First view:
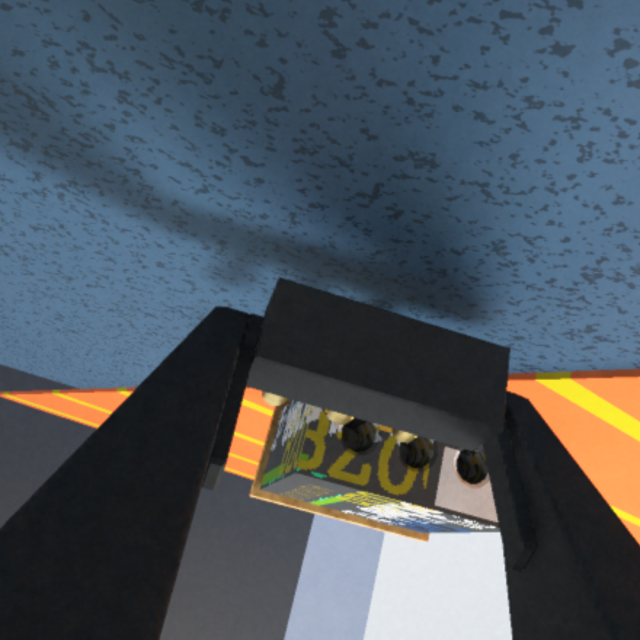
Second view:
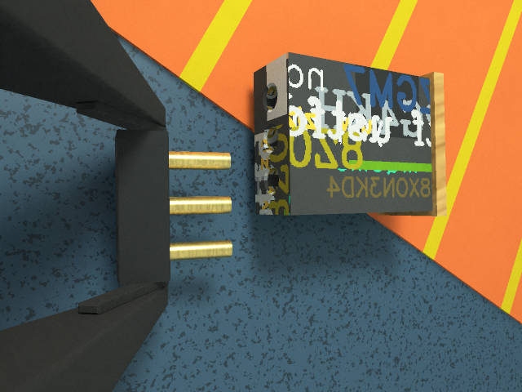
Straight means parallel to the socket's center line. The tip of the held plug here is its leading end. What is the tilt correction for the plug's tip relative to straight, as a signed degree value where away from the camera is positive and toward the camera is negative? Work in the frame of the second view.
+8°

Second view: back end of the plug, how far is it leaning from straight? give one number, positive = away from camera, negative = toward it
+8°

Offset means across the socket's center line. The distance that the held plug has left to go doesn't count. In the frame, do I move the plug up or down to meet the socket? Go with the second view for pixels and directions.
up

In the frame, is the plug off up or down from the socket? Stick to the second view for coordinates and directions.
down

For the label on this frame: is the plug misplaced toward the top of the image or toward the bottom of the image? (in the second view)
Bottom

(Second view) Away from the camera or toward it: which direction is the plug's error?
Toward the camera.

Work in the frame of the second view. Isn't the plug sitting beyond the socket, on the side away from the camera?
No

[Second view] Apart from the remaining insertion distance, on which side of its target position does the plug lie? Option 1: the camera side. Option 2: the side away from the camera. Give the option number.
1
